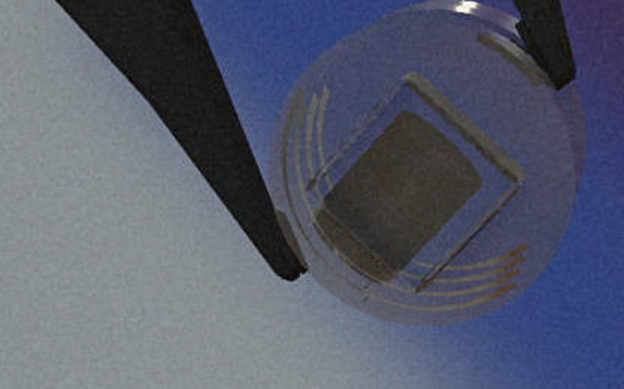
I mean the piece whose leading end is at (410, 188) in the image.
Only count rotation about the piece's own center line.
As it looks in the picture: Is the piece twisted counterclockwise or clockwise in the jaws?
Counterclockwise
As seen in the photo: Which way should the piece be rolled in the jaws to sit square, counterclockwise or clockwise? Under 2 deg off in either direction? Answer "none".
Clockwise
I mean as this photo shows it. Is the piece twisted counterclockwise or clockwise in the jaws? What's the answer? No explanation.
Counterclockwise
